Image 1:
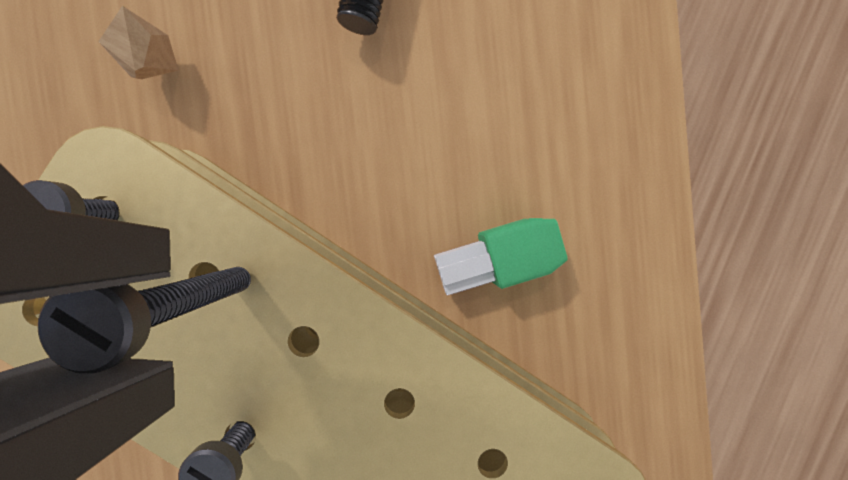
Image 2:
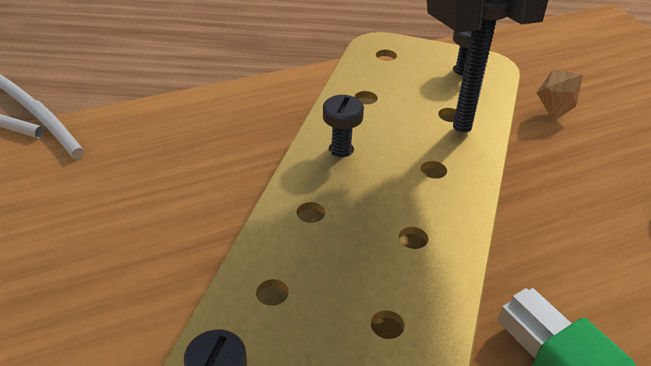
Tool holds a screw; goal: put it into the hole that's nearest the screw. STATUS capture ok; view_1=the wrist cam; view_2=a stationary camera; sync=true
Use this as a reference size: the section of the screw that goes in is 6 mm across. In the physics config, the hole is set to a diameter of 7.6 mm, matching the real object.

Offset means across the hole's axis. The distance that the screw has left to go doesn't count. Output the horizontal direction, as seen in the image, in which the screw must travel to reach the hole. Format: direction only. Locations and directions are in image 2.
left

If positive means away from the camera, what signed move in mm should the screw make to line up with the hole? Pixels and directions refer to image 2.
+7.3 mm

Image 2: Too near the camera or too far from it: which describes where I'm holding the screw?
Too near the camera.

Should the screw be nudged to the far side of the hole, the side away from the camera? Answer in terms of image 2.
Yes
